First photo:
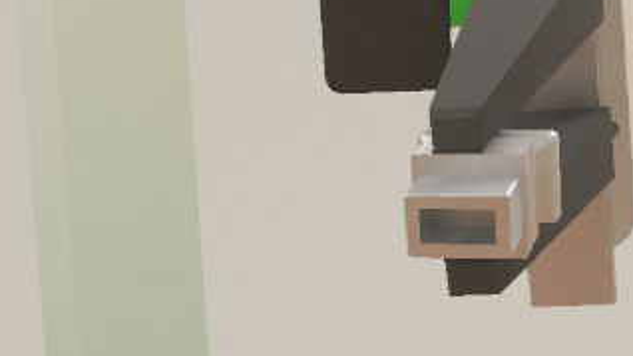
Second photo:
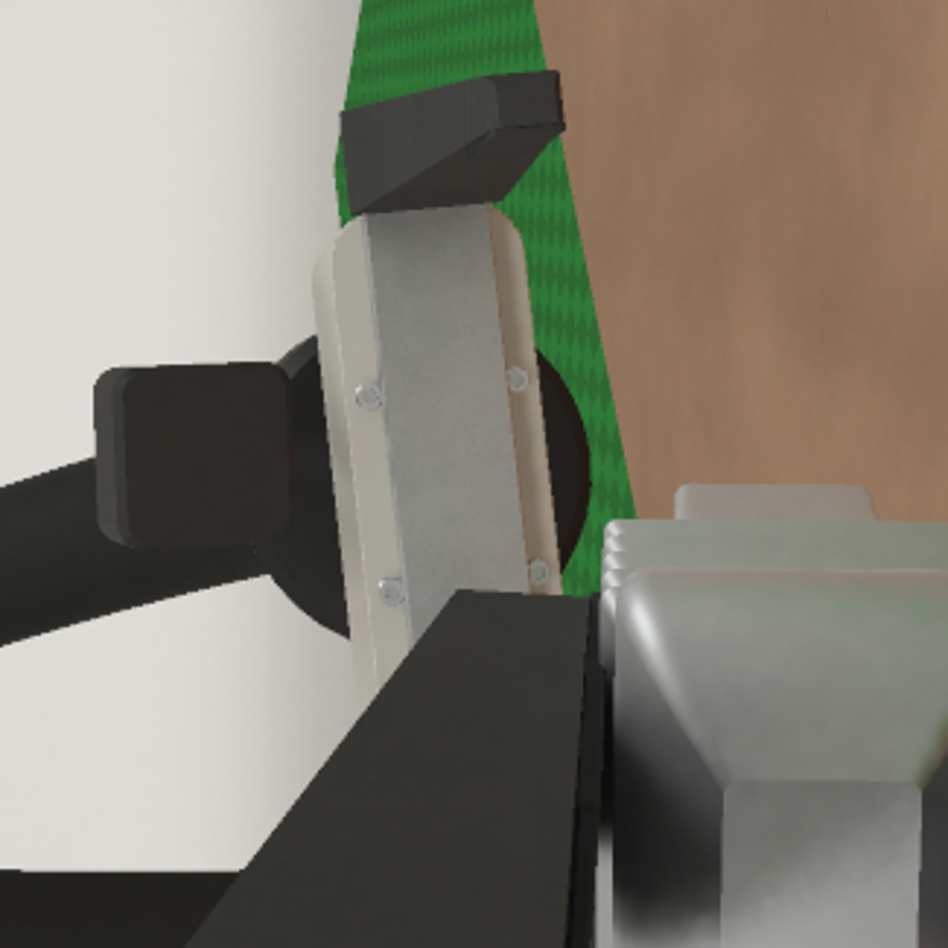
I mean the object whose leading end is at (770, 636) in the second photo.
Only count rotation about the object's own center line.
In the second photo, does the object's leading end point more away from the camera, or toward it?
Away

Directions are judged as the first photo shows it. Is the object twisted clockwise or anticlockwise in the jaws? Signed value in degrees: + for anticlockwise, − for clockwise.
-3

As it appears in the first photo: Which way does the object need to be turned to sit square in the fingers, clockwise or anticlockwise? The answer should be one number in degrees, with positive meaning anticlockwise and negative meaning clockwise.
+3
